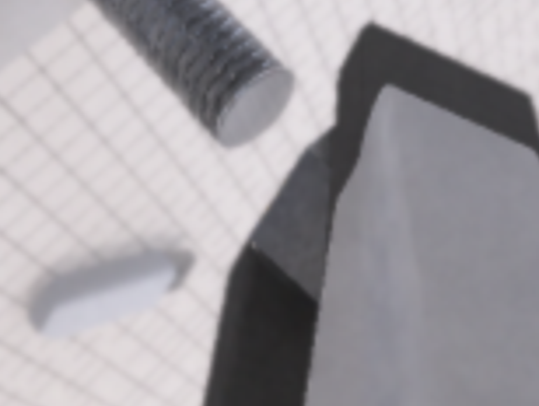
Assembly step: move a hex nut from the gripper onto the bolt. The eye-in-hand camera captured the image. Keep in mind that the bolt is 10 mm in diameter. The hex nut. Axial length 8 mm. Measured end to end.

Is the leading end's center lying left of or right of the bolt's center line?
left
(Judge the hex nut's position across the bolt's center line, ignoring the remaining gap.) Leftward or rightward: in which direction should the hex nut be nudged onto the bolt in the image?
Rightward
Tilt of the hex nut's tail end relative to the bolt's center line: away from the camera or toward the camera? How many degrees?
away, 7°
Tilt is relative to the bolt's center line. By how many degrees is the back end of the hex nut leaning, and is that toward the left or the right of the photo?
5°, toward the right.
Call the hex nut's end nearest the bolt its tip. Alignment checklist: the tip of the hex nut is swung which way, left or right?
left
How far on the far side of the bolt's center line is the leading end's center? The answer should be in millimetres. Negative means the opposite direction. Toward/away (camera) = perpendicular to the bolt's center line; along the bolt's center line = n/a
0
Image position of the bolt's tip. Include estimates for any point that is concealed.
x=258, y=110
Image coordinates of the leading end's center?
x=313, y=178
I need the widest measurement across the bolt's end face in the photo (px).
102 px
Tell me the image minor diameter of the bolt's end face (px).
44 px
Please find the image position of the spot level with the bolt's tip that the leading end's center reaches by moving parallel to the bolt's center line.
x=252, y=114
